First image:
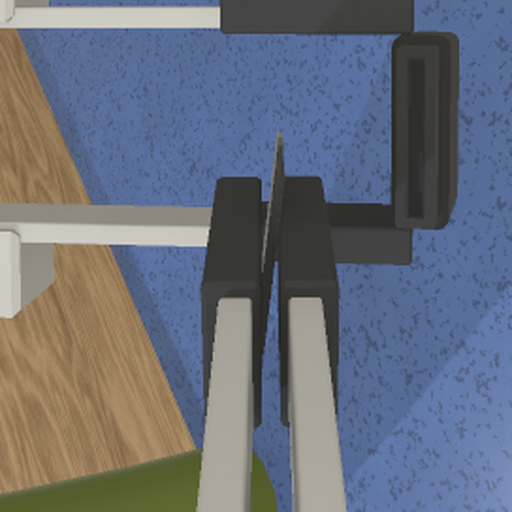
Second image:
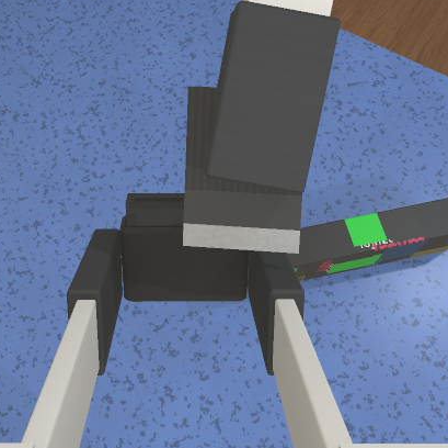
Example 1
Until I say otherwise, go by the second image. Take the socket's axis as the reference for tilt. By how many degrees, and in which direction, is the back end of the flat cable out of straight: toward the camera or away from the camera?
16°, away from the camera
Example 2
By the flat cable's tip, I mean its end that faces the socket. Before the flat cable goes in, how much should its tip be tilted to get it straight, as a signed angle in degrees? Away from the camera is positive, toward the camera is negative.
+16°
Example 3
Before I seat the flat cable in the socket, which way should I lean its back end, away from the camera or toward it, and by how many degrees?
Toward the camera, by 16 degrees.
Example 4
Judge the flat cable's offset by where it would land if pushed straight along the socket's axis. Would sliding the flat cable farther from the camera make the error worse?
No
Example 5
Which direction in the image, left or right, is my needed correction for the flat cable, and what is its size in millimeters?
Left, 10.6 mm
